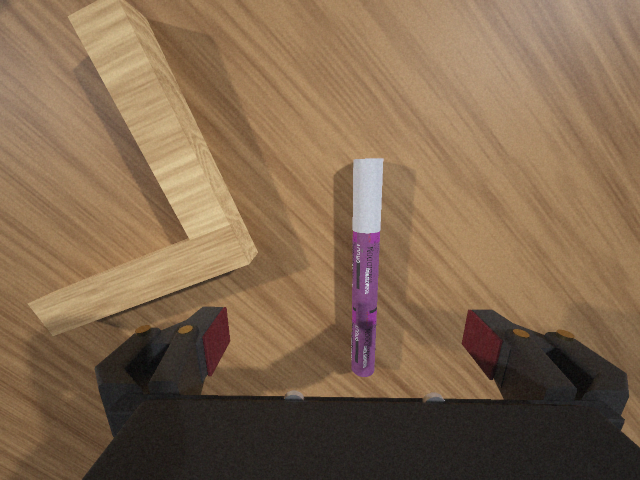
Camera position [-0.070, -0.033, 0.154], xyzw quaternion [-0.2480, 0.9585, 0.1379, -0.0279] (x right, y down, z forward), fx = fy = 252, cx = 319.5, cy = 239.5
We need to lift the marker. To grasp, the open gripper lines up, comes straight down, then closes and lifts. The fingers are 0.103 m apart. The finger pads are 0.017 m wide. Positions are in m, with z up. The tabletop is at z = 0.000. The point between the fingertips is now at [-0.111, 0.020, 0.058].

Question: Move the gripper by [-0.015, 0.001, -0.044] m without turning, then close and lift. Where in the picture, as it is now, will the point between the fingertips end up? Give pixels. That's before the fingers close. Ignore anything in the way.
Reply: [359, 293]

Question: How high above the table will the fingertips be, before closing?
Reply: 0.014 m

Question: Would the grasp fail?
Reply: Yes.

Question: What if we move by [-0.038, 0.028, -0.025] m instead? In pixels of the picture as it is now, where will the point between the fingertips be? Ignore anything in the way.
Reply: [374, 363]

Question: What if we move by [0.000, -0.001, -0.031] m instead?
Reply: [342, 289]

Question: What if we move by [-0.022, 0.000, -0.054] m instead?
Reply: [368, 290]

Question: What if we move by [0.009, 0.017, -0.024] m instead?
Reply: [310, 315]

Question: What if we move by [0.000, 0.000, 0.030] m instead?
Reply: [353, 381]

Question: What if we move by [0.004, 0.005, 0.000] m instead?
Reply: [331, 330]

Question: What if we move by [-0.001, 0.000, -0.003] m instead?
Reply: [346, 321]

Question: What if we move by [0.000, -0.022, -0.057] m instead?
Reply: [356, 244]
